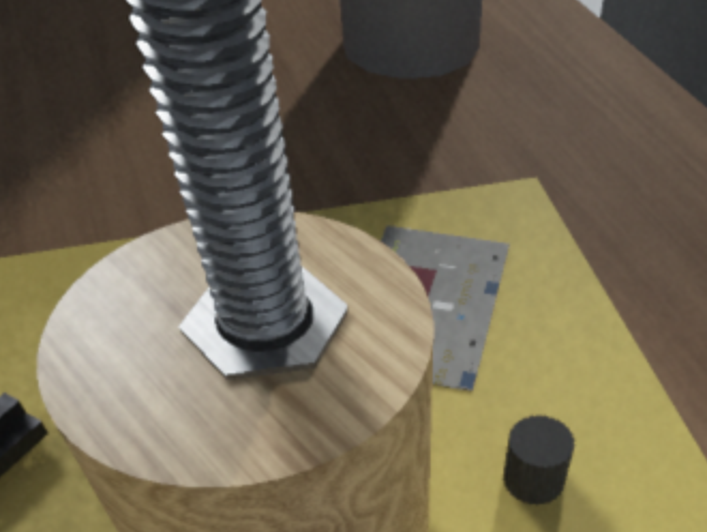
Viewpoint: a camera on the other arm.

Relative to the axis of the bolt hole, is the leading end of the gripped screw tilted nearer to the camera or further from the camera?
further

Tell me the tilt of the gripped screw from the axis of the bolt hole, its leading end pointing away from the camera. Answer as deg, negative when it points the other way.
2

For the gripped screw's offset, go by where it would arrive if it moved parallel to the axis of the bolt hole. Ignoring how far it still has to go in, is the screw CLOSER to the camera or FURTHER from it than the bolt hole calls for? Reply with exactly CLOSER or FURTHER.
FURTHER

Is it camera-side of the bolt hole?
No.

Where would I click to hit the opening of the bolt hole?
x=264, y=316

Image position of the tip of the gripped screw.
x=262, y=310

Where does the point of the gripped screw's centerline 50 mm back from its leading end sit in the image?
x=215, y=86

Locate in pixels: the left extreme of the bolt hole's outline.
x=214, y=324

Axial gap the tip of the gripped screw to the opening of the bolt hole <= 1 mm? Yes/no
yes

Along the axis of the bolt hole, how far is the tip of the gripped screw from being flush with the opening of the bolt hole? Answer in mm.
0 mm

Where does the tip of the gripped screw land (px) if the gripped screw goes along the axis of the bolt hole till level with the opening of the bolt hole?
x=262, y=312

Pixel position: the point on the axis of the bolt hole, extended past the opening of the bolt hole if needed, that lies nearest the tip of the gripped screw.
x=264, y=314
